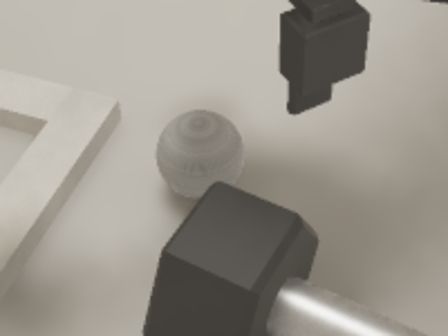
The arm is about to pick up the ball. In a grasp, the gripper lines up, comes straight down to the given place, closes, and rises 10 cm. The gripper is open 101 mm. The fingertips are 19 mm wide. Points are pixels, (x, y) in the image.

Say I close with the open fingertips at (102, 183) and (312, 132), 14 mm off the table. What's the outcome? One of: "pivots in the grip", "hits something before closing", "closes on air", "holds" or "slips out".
holds
